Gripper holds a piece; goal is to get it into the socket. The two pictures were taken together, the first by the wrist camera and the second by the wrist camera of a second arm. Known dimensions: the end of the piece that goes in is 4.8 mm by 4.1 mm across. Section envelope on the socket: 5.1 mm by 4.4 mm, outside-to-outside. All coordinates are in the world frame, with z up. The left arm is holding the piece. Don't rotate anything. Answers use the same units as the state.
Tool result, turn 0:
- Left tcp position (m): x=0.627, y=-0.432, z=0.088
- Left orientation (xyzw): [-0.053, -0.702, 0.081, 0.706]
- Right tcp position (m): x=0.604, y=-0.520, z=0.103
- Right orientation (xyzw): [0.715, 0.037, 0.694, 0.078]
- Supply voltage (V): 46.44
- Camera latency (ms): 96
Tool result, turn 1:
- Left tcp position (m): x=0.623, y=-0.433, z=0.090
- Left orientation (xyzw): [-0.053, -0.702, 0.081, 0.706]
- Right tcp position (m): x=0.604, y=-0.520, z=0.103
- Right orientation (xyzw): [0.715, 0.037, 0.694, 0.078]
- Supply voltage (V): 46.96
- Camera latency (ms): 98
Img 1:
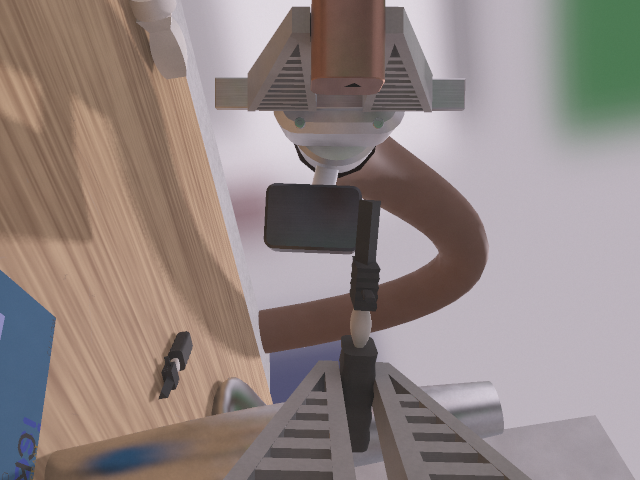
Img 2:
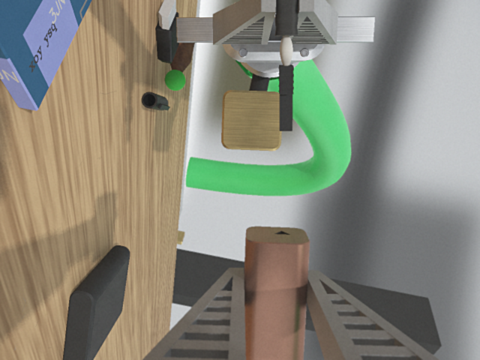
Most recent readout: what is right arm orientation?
[0.715, 0.037, 0.694, 0.078]
